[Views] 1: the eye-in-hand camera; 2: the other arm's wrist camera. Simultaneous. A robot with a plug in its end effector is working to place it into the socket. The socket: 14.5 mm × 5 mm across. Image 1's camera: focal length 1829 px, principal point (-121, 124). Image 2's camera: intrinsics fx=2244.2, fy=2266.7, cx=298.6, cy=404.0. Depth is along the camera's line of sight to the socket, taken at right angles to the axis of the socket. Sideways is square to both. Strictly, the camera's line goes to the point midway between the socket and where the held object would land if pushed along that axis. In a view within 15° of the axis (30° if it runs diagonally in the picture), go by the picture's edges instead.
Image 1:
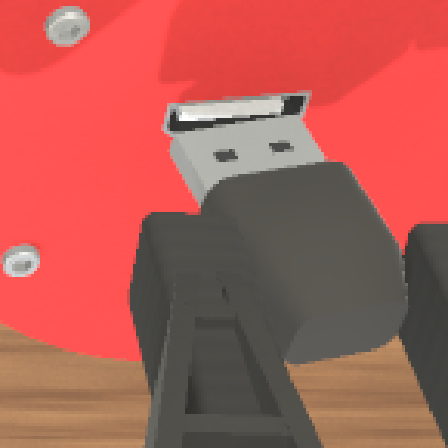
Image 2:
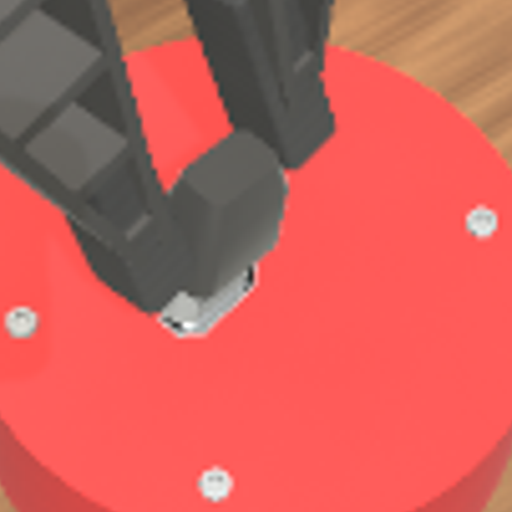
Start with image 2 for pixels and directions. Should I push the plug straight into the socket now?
Not yet. Tilt the plug's rear end 4° to the left and 5° nearer to the camera, pivoting on its tip. Shift the plug 0.8 mm to the right and 1.0 mm further from the camera. Then push it straight in.
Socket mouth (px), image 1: (234, 118)
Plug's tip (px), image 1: (230, 137)
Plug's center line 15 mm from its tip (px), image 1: (295, 245)
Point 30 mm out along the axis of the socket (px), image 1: (337, 347)
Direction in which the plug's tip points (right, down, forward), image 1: [-0.29, -0.69, 0.66]
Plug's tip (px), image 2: (208, 292)
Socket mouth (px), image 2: (213, 296)
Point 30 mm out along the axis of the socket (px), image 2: (221, 166)
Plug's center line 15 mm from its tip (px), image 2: (220, 222)
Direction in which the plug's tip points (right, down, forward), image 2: [-0.14, 0.54, 0.83]
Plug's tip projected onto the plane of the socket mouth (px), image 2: (207, 302)
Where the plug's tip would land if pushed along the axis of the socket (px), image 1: (222, 119)
